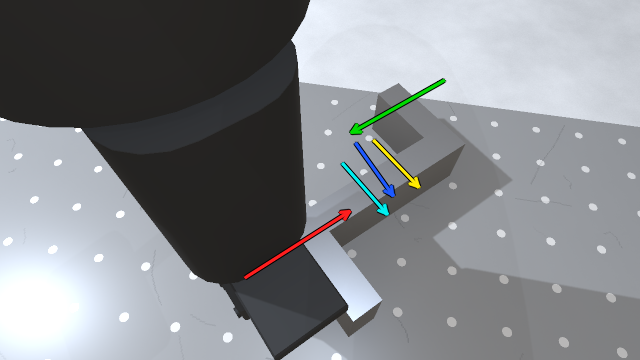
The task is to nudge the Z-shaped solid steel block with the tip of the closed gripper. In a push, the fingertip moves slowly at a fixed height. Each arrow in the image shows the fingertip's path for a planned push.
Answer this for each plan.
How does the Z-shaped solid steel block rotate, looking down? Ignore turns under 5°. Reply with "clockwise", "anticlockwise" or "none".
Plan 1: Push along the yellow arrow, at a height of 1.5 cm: clockwise
